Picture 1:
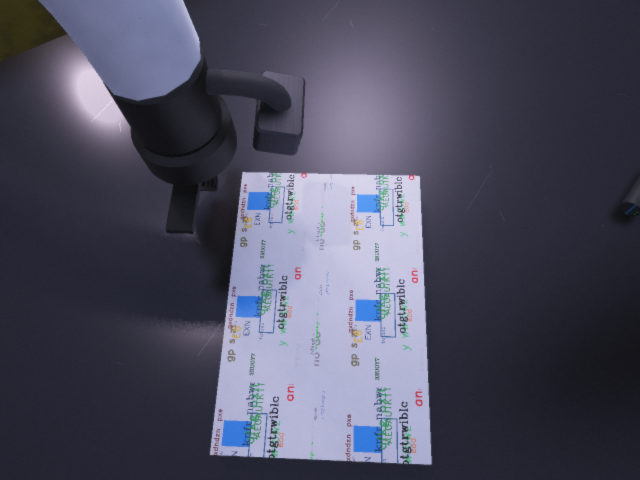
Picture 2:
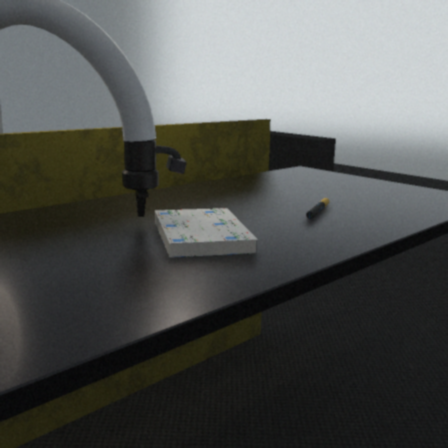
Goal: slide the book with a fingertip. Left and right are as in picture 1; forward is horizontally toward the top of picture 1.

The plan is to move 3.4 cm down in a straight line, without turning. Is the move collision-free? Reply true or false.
false
